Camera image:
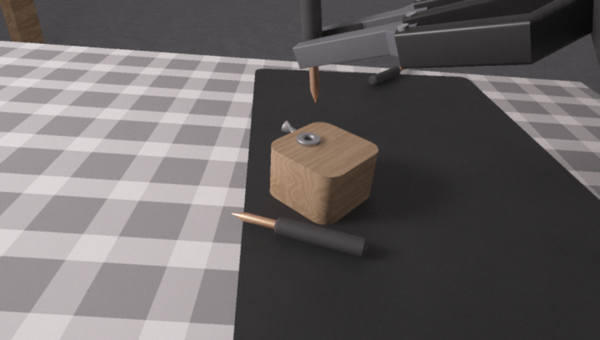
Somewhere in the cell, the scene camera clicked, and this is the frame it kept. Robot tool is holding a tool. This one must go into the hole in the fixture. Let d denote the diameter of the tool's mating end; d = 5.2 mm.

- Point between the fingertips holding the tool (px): (306, 48)
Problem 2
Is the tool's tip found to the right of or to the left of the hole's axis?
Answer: Right
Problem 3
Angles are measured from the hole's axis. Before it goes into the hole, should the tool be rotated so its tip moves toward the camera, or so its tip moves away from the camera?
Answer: It should be rotated so its tip moves toward the camera.
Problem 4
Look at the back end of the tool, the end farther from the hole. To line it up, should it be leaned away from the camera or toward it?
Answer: Away
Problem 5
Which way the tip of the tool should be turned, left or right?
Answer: It should be turned to the left.
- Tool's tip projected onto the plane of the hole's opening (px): (312, 140)
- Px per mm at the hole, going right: 1.6
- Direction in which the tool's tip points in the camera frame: [0.07, 0.79, 0.61]
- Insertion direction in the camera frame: [-0.06, 0.83, 0.55]
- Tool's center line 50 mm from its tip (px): (311, 13)
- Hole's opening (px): (308, 137)
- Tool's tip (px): (315, 102)
